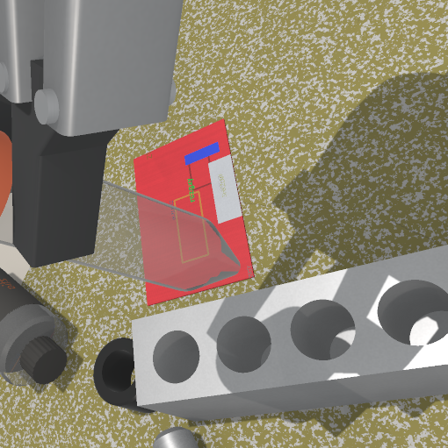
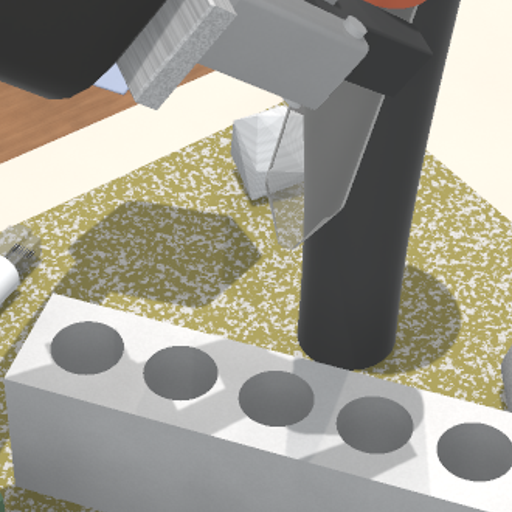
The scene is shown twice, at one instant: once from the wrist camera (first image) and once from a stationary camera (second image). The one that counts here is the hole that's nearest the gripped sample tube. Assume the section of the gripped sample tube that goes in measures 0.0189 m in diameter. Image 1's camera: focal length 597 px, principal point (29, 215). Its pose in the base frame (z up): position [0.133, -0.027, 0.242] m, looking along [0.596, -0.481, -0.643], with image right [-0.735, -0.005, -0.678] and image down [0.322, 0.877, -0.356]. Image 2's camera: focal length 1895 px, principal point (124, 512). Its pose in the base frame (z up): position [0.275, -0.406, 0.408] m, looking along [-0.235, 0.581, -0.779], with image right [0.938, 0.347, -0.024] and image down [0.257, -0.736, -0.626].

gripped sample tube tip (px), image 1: (232, 266)
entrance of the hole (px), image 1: (321, 329)
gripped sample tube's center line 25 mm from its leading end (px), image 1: (166, 246)
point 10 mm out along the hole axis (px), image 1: (309, 321)
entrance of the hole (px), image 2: (276, 398)
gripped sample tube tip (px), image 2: (287, 242)
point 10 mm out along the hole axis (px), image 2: (277, 371)
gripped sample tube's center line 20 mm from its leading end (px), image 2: (309, 179)
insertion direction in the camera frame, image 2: [0.02, 0.63, 0.78]
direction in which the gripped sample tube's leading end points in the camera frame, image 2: [-0.18, 0.60, 0.78]
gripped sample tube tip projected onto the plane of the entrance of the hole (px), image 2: (277, 408)
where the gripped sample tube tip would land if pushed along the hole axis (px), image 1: (315, 320)
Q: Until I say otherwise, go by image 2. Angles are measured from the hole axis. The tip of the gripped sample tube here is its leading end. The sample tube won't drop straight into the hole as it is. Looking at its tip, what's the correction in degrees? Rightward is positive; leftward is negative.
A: +12°
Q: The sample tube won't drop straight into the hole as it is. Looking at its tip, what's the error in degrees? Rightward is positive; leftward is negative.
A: -12°
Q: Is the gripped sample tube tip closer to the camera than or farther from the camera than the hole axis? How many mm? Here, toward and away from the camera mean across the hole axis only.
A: 3.4 mm closer
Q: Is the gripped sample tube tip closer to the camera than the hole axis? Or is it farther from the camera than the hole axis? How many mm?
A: 3.4 mm closer
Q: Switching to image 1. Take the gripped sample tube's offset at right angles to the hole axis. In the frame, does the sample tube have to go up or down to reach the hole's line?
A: It has to go down in the frame.
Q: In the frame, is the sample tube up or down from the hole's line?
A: It's up from the line in the frame.
